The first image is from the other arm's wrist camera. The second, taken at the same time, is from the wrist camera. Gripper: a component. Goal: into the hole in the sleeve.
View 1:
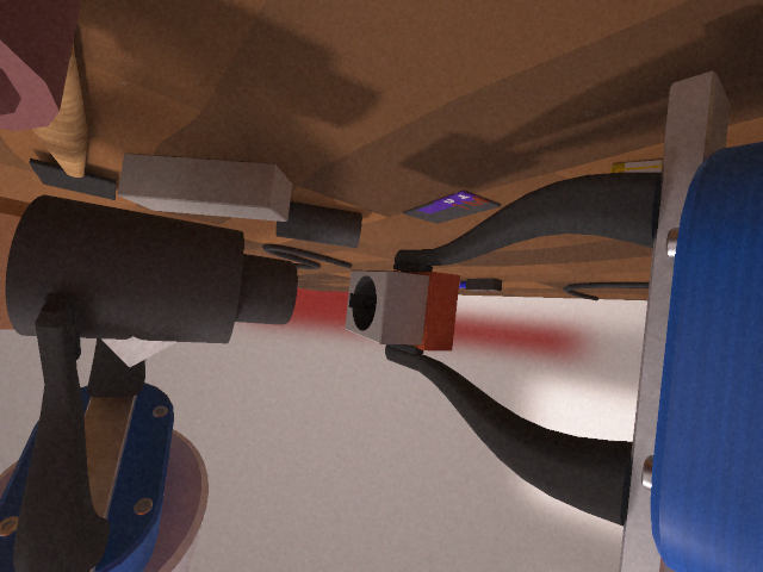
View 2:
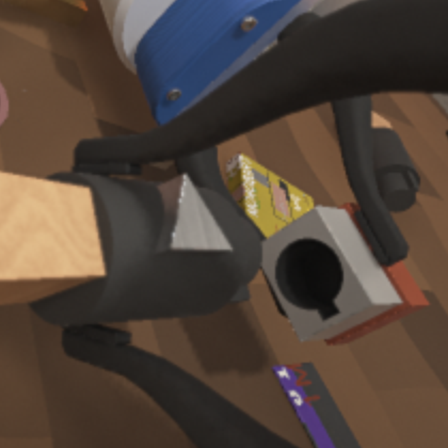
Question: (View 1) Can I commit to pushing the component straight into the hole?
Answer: Not yet. Turn the component 14 degrees counterclockwise, as seen from its rear end. Shift the component 1.2 mm toward the bottom of the picture and 6.4 mm to the far side. Then slide it straight in.

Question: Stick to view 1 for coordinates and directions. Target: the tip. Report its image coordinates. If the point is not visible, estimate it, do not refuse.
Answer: (289, 293)

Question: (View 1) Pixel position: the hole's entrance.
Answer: (363, 303)

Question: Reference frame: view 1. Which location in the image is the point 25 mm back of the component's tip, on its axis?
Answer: (187, 281)

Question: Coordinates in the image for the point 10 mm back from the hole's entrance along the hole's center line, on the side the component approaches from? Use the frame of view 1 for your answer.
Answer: (335, 300)

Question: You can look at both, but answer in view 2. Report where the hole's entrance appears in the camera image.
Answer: (307, 273)

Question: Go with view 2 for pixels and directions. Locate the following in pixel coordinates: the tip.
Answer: (231, 252)

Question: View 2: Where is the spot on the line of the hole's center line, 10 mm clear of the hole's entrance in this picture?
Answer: (286, 273)

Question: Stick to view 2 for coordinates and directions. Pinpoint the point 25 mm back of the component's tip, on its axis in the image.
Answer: (158, 250)

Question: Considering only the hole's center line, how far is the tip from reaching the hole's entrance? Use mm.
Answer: 26.3 mm

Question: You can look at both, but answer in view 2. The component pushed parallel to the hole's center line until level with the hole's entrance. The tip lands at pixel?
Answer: (290, 255)

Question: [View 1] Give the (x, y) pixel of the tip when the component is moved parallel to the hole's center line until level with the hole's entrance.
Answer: (372, 300)
